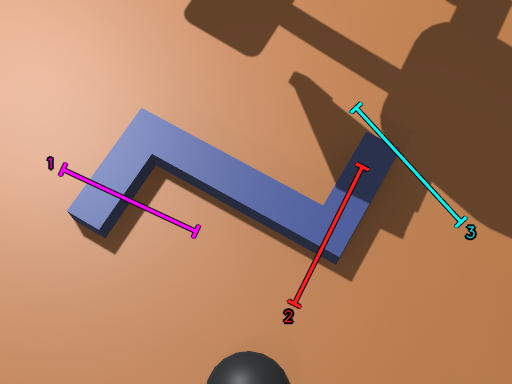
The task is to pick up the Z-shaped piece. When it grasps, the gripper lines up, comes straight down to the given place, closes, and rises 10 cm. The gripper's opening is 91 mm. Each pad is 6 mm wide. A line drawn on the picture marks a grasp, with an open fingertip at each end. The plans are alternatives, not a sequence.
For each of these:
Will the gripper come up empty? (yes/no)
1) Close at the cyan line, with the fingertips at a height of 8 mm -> yes
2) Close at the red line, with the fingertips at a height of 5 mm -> yes
